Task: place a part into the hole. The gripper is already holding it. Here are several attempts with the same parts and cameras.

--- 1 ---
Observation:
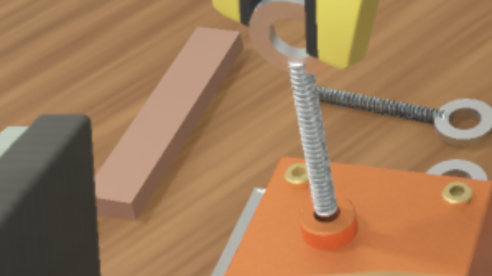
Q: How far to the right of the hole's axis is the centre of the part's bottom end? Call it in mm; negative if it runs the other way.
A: 0.0

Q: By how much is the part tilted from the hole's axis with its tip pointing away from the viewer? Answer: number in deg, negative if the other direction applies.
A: 0.0

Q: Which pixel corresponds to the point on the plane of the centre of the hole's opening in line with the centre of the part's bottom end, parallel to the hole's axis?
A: (326, 213)

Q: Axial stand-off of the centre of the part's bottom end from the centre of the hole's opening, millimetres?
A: 1.0 mm

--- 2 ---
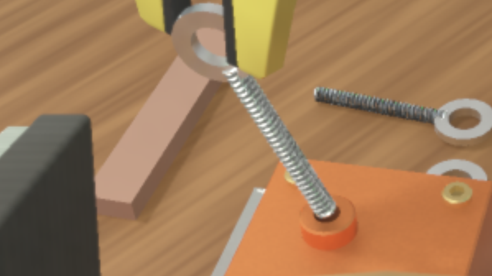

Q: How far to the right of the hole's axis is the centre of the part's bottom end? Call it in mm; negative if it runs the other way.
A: 0.1

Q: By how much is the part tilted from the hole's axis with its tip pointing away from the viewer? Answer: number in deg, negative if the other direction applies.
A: -8.1

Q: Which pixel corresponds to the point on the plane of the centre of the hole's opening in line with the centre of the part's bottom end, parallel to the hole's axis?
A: (327, 213)

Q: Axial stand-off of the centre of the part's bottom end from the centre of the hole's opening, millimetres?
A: 0.8 mm

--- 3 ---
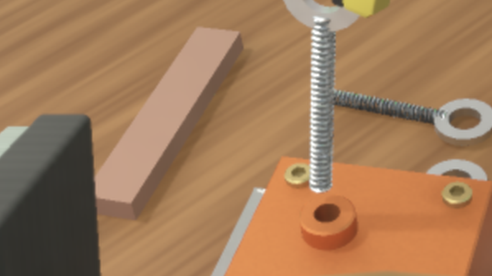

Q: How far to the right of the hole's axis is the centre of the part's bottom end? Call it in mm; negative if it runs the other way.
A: -0.2

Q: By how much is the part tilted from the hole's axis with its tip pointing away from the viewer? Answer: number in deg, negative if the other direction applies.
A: -8.7

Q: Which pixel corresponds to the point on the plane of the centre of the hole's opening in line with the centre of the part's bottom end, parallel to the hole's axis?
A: (323, 200)

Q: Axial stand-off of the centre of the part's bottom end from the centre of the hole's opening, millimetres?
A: 3.3 mm

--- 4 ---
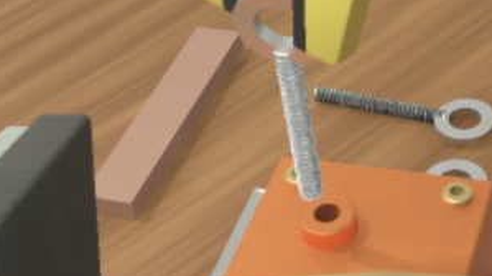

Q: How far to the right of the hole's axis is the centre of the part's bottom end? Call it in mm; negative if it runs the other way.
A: -1.9

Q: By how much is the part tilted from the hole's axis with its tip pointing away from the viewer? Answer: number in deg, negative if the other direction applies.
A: 5.2

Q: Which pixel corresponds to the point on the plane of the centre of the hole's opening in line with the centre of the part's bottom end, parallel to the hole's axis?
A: (318, 227)

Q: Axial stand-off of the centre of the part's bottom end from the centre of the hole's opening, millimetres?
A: 8.3 mm

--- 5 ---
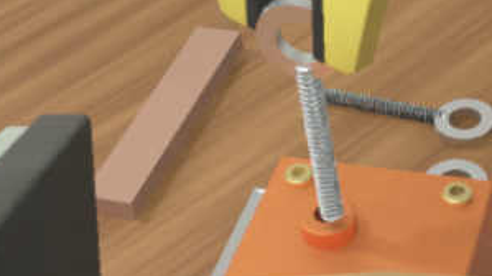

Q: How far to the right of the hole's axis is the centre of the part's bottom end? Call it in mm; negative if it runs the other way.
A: 0.9

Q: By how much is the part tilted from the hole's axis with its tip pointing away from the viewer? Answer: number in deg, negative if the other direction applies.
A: 0.0

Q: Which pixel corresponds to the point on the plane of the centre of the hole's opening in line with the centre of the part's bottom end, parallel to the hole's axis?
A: (333, 220)

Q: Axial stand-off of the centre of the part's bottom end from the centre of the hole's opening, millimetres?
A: 1.4 mm

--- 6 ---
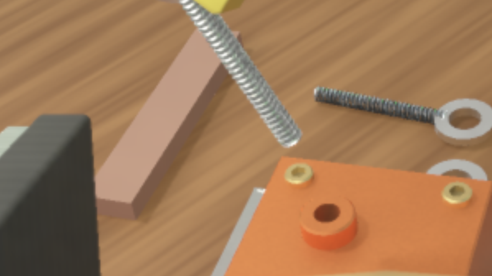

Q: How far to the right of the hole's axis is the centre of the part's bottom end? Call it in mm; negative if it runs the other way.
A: -3.4

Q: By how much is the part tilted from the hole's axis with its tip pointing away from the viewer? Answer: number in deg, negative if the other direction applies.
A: -3.9

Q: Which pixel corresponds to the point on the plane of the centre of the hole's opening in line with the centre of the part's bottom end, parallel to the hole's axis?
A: (309, 228)

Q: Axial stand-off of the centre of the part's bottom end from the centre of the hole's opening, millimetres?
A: 20.3 mm

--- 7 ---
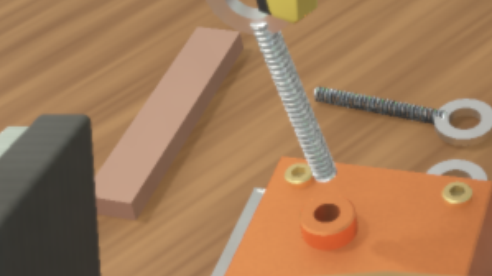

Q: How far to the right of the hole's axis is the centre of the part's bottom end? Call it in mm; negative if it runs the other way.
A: 1.0

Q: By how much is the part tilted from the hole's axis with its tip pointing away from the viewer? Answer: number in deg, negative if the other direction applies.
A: -2.2

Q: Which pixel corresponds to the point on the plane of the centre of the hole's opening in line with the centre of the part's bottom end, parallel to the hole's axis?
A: (334, 219)

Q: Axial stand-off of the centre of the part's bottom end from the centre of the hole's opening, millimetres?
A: 10.5 mm

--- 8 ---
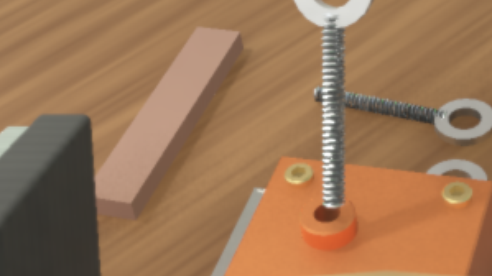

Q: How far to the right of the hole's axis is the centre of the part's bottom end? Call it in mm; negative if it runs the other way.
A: 1.4

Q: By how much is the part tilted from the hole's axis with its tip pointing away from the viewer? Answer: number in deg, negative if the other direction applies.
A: -25.8

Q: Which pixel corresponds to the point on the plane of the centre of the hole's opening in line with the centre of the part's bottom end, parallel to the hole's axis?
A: (335, 214)

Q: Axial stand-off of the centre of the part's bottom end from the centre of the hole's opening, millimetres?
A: 2.3 mm
